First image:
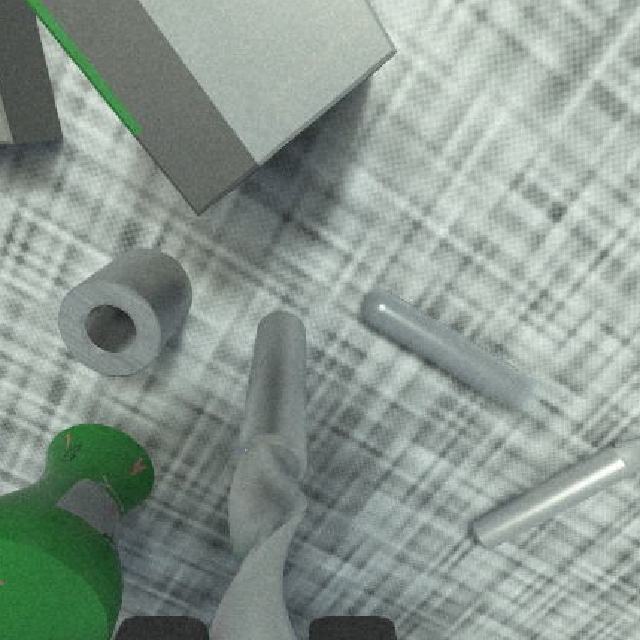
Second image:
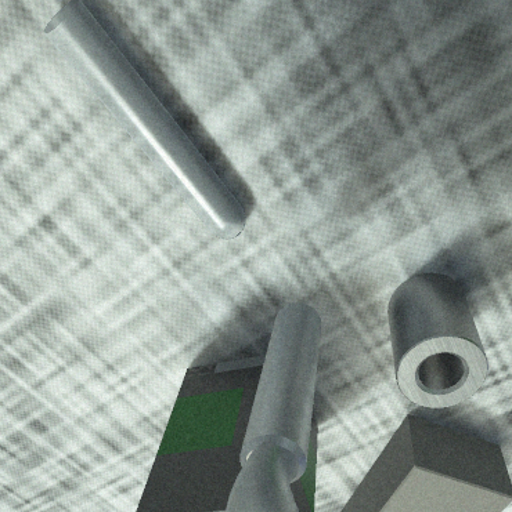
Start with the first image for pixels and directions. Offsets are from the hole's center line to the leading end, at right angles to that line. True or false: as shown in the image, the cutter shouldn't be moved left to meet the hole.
False

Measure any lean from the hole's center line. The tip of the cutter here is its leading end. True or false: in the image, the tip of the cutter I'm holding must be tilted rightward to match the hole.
True

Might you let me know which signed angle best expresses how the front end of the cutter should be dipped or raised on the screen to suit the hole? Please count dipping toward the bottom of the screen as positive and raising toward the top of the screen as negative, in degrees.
+3.6°
